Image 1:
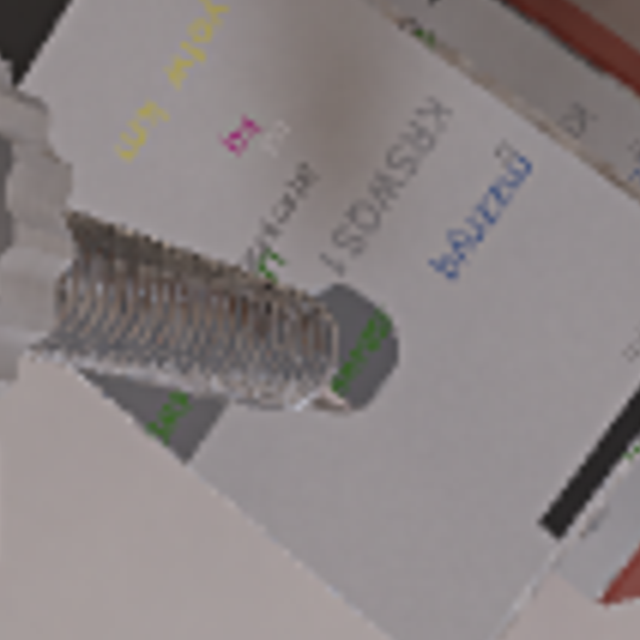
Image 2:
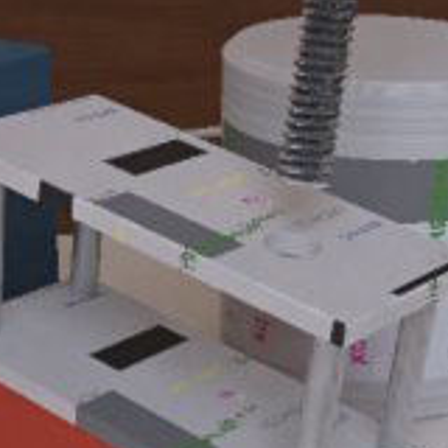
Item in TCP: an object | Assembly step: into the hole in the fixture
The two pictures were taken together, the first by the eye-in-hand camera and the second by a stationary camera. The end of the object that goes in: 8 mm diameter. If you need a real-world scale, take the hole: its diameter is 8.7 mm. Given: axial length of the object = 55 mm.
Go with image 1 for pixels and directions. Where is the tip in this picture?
[284, 350]
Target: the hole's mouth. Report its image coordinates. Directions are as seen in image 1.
[337, 348]
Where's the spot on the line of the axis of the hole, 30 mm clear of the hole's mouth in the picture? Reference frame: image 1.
[139, 394]
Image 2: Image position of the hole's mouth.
[292, 245]
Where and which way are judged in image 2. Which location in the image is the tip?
[302, 182]
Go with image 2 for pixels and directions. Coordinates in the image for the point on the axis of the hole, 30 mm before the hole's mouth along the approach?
[322, 40]
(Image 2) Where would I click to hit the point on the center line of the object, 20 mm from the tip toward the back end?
[325, 38]
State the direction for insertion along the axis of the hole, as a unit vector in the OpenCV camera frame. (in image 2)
[-0.15, 0.85, 0.50]
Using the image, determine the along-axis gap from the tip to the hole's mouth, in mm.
9.5 mm
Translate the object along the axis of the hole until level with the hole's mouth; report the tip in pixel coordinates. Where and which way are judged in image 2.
[293, 243]
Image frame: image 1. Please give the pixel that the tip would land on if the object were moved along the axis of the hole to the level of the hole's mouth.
[339, 338]
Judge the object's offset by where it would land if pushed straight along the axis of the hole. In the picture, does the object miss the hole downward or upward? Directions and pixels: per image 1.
It misses upward in the picture.
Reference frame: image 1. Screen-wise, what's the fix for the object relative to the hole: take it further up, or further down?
Take it further down on the screen.
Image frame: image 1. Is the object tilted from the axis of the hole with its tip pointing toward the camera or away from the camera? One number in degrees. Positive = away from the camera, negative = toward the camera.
4
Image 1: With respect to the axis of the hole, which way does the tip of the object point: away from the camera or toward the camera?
away
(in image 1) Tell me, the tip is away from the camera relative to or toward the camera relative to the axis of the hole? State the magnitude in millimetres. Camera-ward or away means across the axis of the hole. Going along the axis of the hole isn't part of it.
toward, 0.3 mm
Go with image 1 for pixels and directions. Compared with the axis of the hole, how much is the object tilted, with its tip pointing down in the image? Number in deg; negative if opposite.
10
